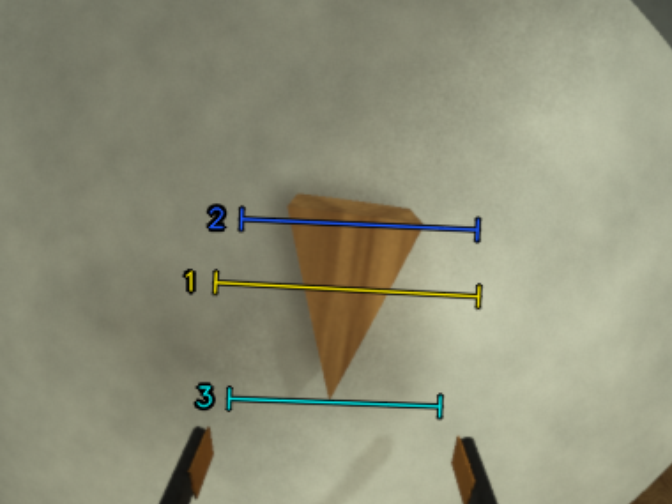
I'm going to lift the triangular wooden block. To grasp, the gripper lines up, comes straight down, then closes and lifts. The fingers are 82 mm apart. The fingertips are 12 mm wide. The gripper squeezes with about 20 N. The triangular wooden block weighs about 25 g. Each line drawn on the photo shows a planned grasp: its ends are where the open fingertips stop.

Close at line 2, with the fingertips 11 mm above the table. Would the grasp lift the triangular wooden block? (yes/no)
yes
